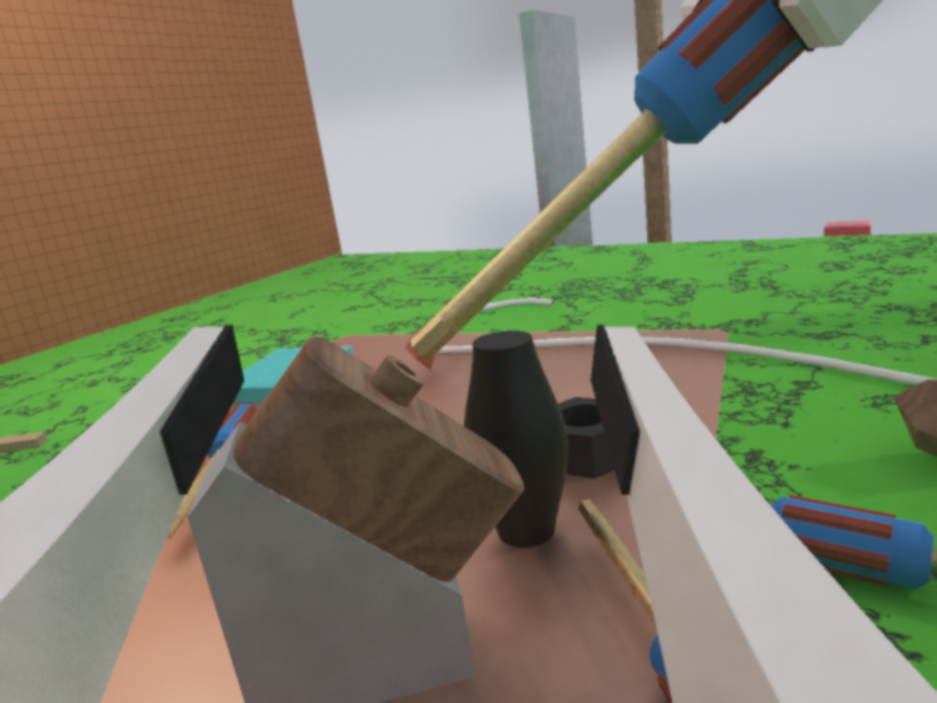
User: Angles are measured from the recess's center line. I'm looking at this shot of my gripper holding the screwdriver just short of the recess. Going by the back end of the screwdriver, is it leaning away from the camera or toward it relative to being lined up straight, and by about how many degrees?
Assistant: Toward the camera, 7°
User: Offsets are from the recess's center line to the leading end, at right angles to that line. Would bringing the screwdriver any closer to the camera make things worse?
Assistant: Yes
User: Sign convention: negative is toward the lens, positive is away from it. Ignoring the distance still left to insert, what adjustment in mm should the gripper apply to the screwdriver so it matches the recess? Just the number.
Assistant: 16.1
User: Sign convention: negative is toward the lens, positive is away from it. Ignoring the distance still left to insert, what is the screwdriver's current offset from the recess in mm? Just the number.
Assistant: -16.1
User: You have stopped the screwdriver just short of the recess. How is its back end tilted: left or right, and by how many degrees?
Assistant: Right, 9°
